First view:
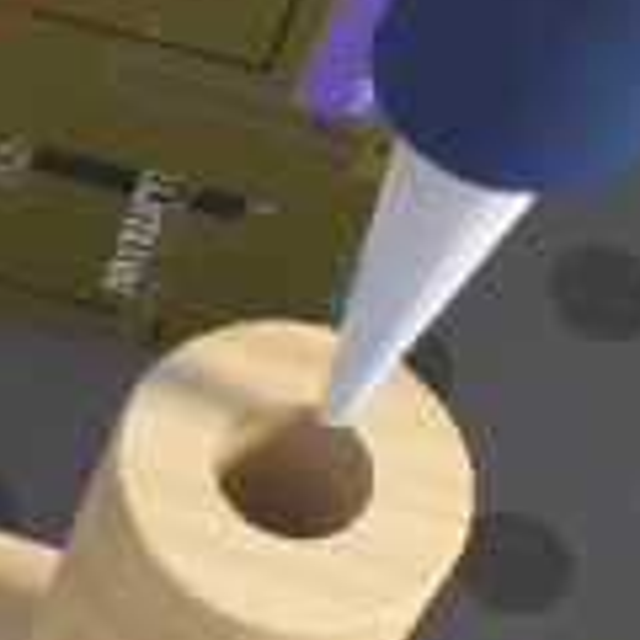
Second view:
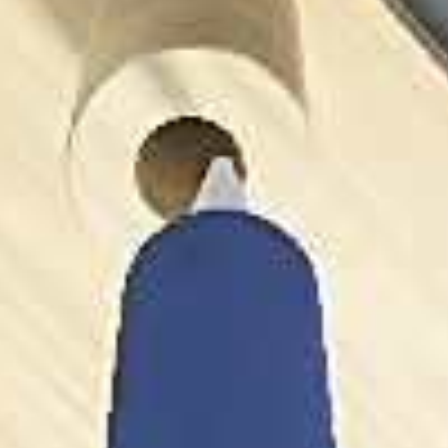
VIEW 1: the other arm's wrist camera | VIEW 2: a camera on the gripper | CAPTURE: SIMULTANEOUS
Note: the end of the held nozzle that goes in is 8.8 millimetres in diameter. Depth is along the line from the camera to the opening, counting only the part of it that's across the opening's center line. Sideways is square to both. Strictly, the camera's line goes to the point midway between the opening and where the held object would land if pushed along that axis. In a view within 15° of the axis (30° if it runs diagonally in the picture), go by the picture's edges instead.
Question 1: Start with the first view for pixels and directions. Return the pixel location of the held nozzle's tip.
[332, 414]

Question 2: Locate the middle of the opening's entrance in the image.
[294, 470]

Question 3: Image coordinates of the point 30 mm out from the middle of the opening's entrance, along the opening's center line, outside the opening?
[471, 137]

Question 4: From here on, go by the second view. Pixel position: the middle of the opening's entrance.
[190, 171]

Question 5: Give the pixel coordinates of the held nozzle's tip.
[221, 167]

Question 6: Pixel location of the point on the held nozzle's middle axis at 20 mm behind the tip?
[221, 255]

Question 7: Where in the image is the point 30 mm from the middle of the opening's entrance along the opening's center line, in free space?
[184, 310]

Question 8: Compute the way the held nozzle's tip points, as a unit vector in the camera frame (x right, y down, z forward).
[0.01, -0.55, 0.83]

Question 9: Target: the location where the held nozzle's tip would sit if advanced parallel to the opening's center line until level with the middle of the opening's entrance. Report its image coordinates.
[221, 158]

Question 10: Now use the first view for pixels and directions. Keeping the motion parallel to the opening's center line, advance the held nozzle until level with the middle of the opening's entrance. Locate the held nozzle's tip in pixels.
[320, 436]

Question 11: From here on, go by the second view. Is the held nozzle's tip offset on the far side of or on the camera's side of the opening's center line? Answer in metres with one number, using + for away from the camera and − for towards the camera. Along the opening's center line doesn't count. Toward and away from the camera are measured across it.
-0.0012

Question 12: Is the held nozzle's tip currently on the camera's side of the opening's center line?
Yes

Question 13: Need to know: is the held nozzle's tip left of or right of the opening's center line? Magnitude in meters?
0.0026 m right

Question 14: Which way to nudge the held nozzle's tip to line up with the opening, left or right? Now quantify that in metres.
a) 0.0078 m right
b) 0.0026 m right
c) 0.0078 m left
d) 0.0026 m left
d

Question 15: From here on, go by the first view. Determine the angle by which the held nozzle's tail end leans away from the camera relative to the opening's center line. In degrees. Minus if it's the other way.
0

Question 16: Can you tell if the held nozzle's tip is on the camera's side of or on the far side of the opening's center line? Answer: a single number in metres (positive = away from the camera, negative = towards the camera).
0.0029
